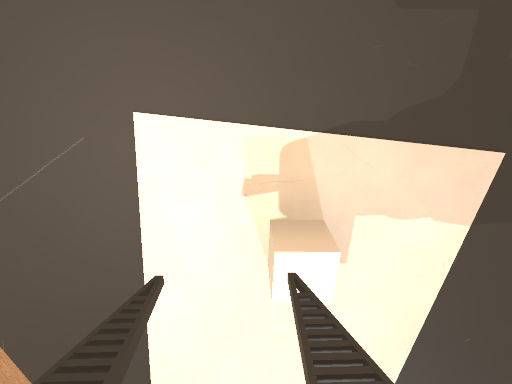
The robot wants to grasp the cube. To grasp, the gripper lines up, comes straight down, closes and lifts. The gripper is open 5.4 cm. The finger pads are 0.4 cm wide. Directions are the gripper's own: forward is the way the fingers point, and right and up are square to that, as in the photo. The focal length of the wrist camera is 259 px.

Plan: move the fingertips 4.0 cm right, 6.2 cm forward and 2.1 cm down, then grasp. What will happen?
It's held firmly, and lifts cleanly.
